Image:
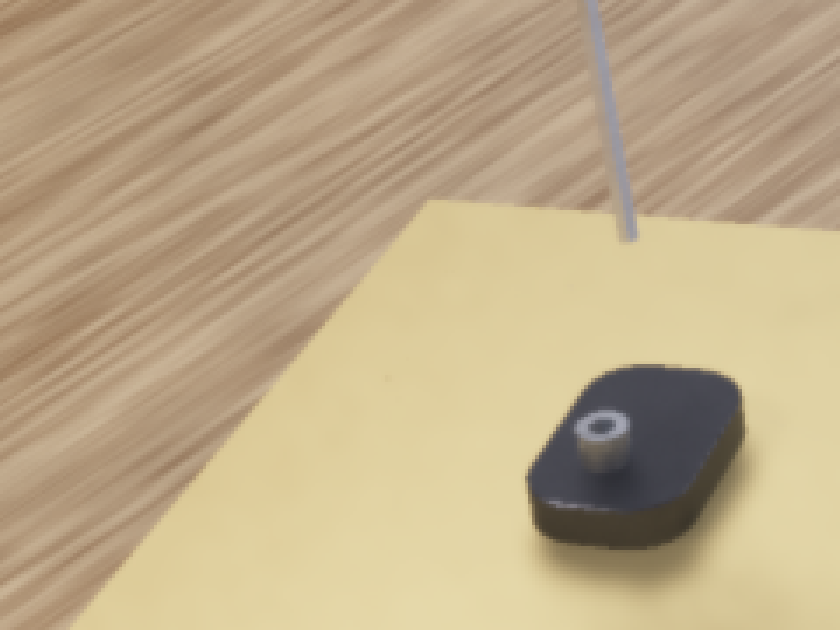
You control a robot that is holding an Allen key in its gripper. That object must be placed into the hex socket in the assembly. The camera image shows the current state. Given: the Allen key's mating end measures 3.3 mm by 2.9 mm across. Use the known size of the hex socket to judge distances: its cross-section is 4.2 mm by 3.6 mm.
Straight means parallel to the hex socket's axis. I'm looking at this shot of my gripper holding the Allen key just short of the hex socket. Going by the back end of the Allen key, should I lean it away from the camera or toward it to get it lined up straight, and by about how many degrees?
Toward the camera, 11°
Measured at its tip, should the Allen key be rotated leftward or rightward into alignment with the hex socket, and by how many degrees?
Leftward, 2°
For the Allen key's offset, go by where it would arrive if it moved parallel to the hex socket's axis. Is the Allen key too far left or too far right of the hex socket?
right
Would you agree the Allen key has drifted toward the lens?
No
